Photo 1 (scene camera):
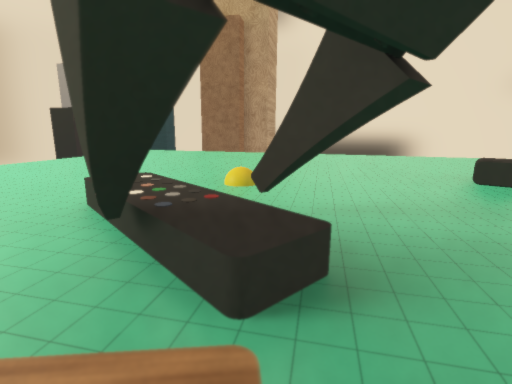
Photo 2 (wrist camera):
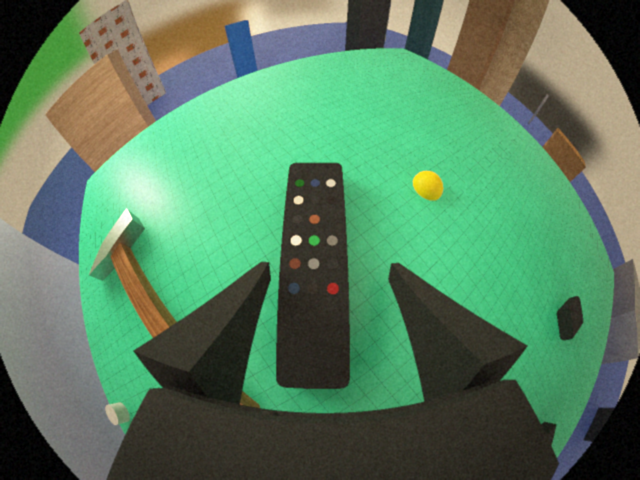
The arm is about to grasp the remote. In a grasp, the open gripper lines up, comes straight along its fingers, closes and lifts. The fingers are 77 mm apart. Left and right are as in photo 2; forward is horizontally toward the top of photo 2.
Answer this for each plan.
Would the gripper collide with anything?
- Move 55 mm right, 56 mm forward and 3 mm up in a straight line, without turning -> Yes
